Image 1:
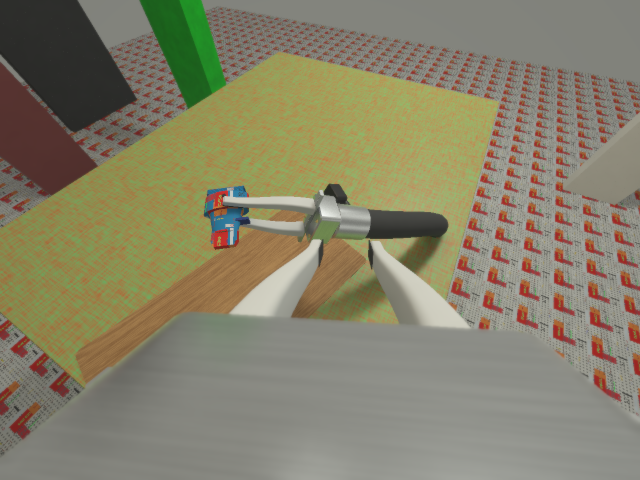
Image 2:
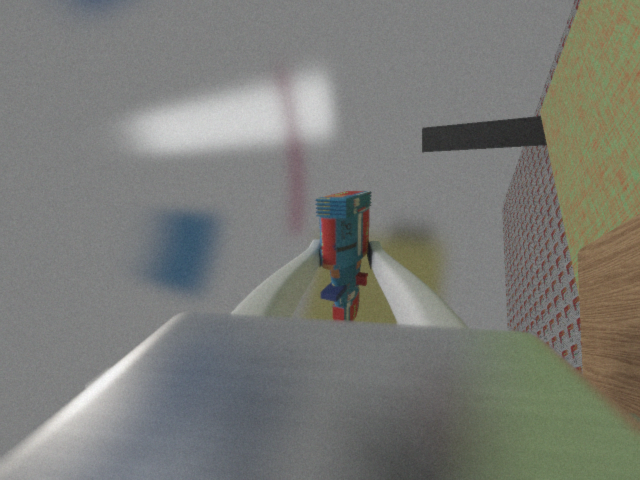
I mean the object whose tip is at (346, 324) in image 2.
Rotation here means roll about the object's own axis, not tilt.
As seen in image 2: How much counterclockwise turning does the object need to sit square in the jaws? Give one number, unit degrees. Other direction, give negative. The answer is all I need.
21
